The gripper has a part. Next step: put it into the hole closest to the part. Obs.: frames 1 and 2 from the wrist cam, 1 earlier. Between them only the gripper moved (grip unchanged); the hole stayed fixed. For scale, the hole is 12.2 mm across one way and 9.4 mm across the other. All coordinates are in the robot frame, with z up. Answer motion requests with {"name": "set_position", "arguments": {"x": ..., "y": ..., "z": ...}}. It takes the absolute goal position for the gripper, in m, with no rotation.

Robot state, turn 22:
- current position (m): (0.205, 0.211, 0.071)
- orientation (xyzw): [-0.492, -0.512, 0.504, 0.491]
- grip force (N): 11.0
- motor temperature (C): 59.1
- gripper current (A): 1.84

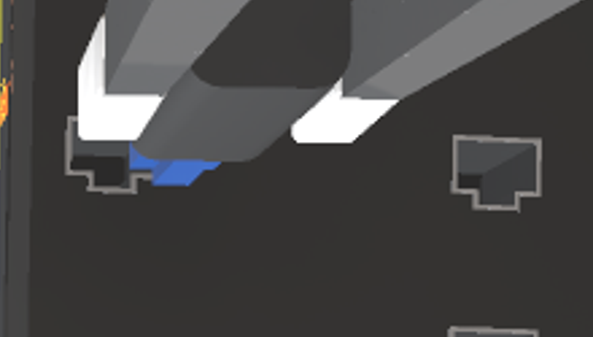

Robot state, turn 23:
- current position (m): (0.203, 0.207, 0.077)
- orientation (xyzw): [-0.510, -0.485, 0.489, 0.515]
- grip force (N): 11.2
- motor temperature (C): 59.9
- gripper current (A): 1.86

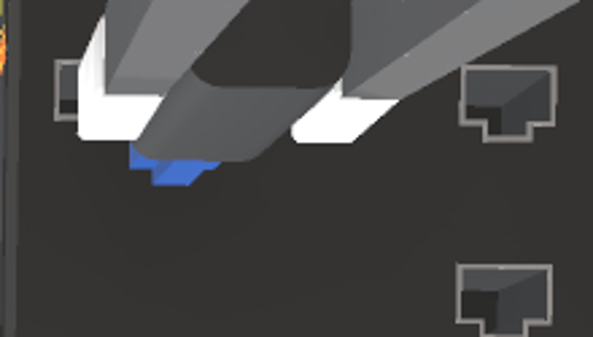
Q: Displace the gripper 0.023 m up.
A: {"name": "set_position", "arguments": {"x": 0.203, "y": 0.207, "z": 0.100}}
